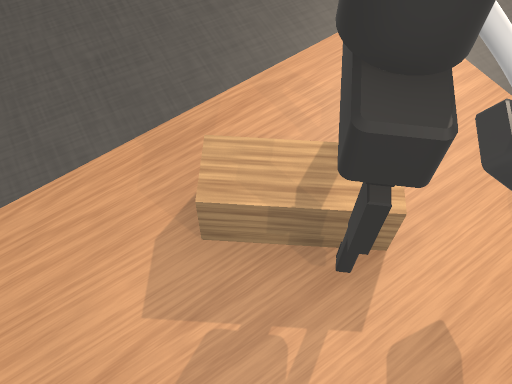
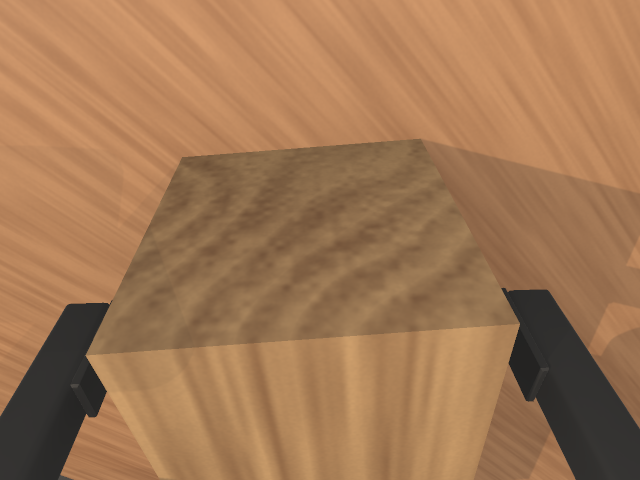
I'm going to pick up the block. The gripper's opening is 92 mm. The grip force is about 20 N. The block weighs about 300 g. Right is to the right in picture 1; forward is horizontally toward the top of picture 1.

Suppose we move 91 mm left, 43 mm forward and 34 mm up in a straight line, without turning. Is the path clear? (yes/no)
no
